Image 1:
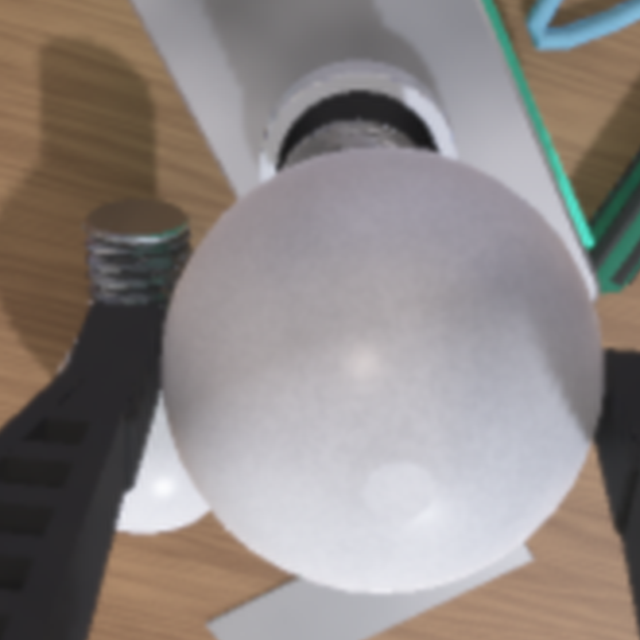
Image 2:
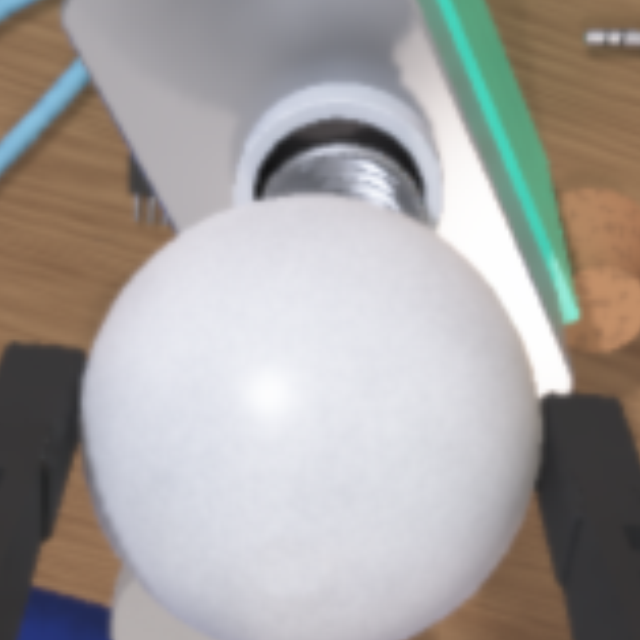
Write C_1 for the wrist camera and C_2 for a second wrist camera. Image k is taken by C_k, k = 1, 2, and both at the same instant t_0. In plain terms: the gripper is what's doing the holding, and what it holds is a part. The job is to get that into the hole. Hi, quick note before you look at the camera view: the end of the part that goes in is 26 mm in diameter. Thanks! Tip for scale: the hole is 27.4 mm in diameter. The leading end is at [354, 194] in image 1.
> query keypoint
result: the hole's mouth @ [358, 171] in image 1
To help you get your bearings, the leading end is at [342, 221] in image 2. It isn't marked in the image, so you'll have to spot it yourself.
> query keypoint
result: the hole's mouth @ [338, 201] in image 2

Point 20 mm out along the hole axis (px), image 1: [362, 217]
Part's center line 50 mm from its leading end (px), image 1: [376, 340]
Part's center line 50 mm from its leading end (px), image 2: [314, 392]
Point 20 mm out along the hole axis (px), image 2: [333, 259]
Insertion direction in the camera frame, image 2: [0.08, -0.55, 0.83]
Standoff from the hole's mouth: 9 mm
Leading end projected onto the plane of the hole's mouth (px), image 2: [344, 197]
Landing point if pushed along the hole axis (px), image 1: [353, 175]

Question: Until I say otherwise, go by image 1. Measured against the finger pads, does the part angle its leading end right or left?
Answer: Left

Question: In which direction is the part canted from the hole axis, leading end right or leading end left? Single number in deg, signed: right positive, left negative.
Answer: -2

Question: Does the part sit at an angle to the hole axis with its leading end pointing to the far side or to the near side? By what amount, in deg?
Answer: Near side, 1°

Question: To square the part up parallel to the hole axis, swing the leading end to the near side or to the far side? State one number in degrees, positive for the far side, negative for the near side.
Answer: 1

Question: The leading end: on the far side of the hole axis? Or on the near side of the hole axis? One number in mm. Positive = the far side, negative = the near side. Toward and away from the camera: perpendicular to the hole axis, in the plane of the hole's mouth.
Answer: 1

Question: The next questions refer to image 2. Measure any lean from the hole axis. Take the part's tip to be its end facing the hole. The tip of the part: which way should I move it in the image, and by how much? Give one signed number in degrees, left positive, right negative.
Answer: 2°
